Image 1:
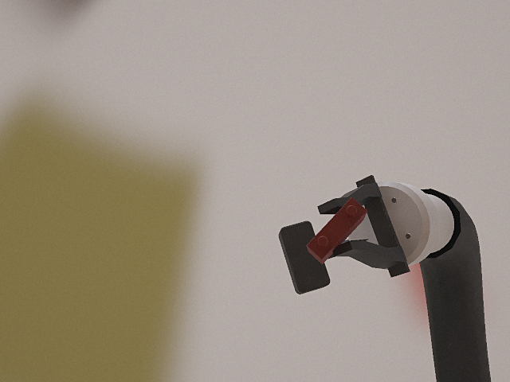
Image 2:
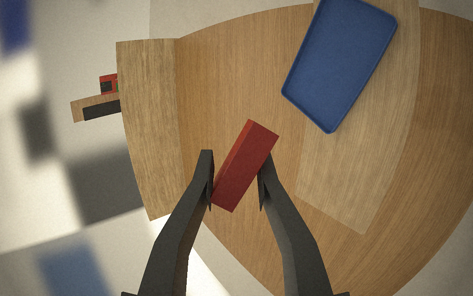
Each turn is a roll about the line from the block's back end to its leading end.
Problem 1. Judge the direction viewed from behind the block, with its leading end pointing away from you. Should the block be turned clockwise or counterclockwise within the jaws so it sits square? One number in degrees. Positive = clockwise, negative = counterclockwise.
-29

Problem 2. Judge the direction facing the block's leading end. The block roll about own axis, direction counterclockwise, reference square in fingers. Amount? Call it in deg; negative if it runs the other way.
29
